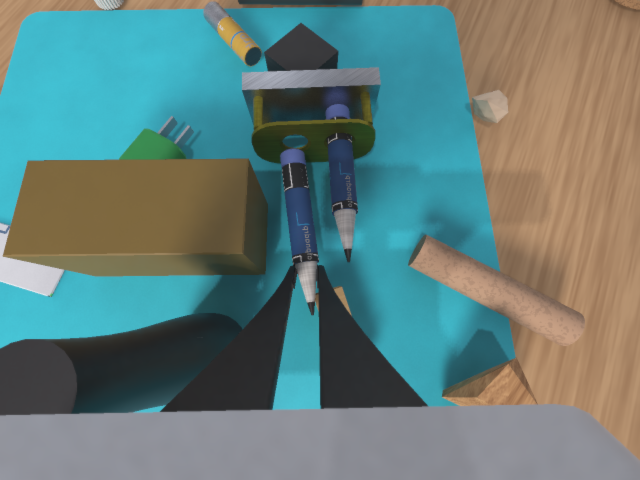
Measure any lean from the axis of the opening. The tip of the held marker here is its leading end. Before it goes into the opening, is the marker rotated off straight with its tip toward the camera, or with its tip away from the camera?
It's rotated with its tip toward the camera.
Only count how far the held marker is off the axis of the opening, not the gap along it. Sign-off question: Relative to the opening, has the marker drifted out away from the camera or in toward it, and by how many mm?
Out away from the camera, 3 mm
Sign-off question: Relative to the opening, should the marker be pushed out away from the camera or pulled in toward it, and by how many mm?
In toward the camera, 3 mm
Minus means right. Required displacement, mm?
-2 mm
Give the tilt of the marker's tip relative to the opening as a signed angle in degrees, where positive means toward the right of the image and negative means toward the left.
-5°
